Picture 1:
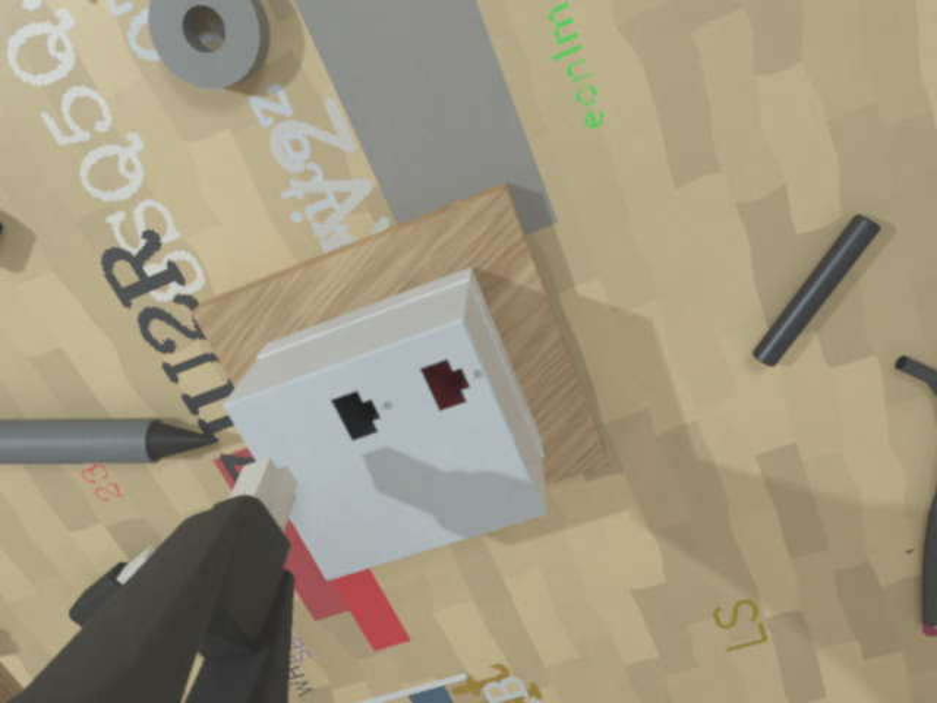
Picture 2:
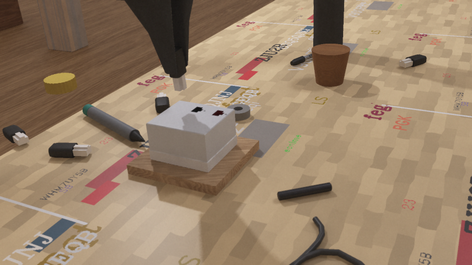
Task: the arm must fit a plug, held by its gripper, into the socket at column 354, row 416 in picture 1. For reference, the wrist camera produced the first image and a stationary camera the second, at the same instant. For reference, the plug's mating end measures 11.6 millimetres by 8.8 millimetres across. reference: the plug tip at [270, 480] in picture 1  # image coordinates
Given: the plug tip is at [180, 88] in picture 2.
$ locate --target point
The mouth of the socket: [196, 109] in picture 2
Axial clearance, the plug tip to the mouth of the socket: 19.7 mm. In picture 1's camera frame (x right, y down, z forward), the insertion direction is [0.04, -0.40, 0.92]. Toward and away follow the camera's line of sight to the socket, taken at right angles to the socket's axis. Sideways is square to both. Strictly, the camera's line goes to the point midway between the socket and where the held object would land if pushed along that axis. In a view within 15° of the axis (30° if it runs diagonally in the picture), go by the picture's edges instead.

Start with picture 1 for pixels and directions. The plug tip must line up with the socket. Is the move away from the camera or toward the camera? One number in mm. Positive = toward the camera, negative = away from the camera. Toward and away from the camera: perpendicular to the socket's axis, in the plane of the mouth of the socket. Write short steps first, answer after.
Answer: Picture 1: tip at [270, 480], socket at [354, 416]
Picture 2: tip at [180, 88], socket at [196, 109]
Let g be the gap along the axis, d the offset away from picture 1's camera, and s the offset to the right in picture 1
s ≈ -11.4 mm
In picture 1 it looks 19.6 mm out along the axis: 0.51 g + 0.86 d + 0.05 s = 19.6
In picture 2 it looks 21.8 mm out along the axis: 0.91 g - 0.07 d - 0.4 s = 21.8
Solving: g = 19.8 mm, d = 11.7 mm
Final answer: 11.7
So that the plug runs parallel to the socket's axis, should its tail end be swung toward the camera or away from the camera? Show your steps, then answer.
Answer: Tip at [270, 480]
30 mm back along its center line: [229, 584]
If it were straight, that would be at [222, 573]
The difference has a component of 8.5 px away from the camera
At about 4.19 px/mm, that's 8.5 / 4.19 = 2.0 mm
Its tail end leans asin(2.0 / 30) = 4° that way, so its tip points toward the camera
Final answer: toward
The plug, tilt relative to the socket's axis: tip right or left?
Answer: left
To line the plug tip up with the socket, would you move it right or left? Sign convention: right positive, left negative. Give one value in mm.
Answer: 11.4
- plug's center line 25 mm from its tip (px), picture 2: [176, 64]
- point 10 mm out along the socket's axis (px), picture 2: [196, 100]
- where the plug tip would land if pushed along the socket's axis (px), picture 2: [182, 107]
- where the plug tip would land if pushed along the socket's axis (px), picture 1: [294, 435]
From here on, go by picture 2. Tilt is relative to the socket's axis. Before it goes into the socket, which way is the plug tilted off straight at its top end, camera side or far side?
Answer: Camera side
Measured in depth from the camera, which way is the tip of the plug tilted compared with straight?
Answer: Away from the camera
